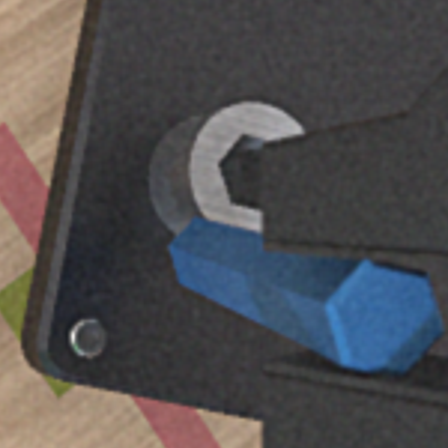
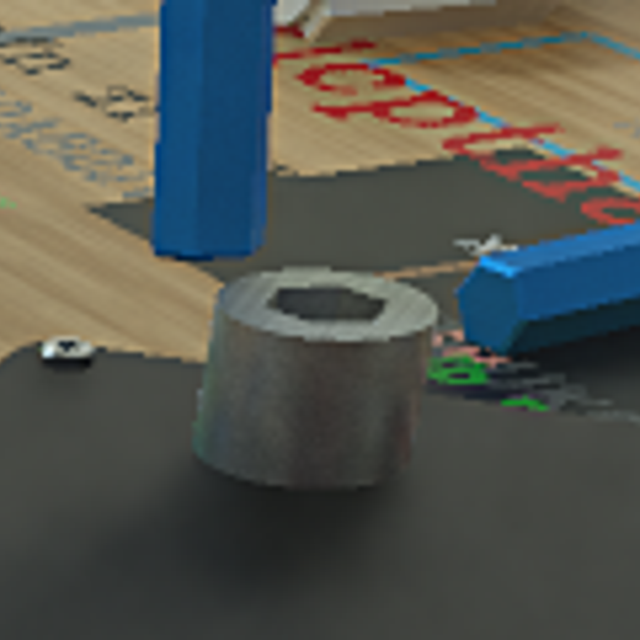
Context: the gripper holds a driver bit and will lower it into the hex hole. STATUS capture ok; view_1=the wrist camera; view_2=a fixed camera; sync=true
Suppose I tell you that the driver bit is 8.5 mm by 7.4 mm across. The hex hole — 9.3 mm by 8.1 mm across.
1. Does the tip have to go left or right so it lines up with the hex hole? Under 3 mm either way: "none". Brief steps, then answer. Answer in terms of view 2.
Tip at (207, 255), hex hole at (326, 304)
Gap along the axis ≈ 0.9 mm
Pushed straight in, it lands at (205, 267)
Its miss has a component of 125.7 px left
Scale that way ≈ 13.88 px/mm
Offset = 125.7 / 13.88 = 9.1 mm
Answer: right

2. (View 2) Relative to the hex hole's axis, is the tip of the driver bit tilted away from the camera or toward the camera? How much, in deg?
11 deg toward

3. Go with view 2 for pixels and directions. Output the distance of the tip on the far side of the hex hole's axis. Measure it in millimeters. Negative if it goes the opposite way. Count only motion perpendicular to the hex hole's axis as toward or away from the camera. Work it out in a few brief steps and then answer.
View 2: tip at (207, 255), hex hole at (326, 304)
View 1: tip at (205, 253), hex hole at (255, 173)
Let g be the gap along the axis, d the offset away from view 2's camera, and s the offset to the right in view 2
s ≈ -9.1 mm
In view 2 it looks 2.9 mm out along the axis: 0.95 g + 0.31 d = 2.9
In view 1 it looks -6.7 mm out along the axis: 0.49 g - 0.85 d + 0.17 s = -6.7
Solving: g = 0.9 mm, d = 6.6 mm
Answer: +6.6

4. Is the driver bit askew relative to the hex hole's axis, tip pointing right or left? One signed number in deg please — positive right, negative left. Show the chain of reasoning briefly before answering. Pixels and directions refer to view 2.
Tip at (207, 255)
10 mm back along its center line: (213, 116)
If it were straight, that would be at (228, 121)
The difference has a component of 16.0 px left
At about 13.9 px/mm, that's 16.0 / 13.9 = 1.2 mm
Its tail end leans asin(1.2 / 10) = 7° that way, so its tip points right
Answer: +7

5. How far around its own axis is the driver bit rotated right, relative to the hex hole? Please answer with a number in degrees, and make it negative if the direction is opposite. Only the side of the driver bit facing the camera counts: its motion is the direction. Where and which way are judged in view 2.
0
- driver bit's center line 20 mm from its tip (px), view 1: (267, 276)
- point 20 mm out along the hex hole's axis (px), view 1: (363, 154)
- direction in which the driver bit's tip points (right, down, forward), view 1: [-0.05, 0.00, 1.00]
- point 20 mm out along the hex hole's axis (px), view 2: (374, 27)
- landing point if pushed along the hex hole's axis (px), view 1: (201, 254)

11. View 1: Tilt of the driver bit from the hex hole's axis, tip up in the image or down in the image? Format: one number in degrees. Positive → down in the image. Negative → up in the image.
-5
